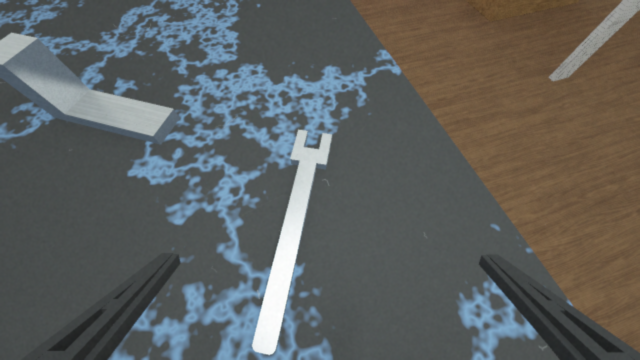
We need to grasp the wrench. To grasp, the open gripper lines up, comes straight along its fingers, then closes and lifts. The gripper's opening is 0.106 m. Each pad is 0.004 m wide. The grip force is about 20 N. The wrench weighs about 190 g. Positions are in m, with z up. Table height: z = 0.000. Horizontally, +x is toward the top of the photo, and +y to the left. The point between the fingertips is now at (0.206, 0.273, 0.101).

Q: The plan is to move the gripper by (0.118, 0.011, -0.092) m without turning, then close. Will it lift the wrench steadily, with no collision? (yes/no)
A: no

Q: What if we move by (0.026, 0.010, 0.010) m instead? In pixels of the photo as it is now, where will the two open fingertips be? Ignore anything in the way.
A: (159, 179) and (447, 180)

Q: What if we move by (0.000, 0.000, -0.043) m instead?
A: (221, 274) and (431, 275)

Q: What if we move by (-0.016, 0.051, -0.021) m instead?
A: (67, 310) and (333, 311)

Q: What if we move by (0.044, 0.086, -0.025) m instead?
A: (61, 181) and (263, 182)
